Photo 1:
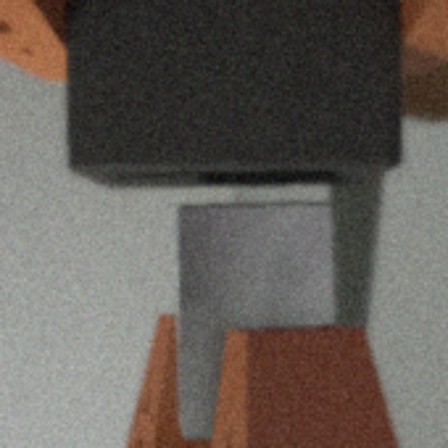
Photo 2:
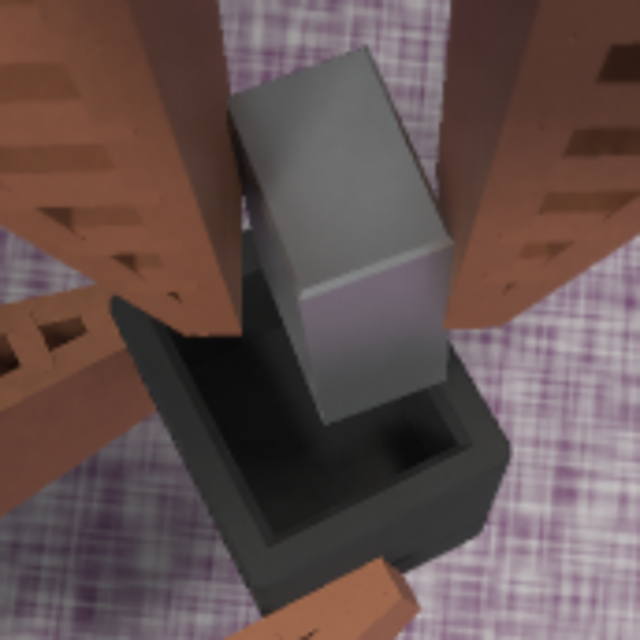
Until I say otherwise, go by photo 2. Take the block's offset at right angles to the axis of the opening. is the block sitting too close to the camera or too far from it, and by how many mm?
too far from the camera, 3.1 mm
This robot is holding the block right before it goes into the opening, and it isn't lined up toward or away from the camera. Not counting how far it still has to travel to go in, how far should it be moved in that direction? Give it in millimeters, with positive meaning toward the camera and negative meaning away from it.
+3.1 mm
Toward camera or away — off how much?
3.1 mm away from the camera.
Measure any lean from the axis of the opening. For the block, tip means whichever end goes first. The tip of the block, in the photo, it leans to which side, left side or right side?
right
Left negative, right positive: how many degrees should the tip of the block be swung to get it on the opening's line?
-2°
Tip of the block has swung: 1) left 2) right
2
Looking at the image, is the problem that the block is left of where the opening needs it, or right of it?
It's right of it.
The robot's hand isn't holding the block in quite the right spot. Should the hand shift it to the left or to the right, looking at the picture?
It should shift it to the left.
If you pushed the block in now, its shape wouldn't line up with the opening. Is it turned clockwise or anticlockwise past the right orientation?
It's turned clockwise past it.
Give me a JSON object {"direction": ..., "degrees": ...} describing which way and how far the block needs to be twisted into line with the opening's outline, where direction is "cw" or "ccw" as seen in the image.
{"direction": "ccw", "degrees": 7}
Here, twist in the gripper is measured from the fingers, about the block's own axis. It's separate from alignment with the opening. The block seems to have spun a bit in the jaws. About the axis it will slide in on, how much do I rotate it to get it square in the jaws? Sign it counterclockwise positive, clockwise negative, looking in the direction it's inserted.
-19°
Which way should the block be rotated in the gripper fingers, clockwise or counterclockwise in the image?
Clockwise
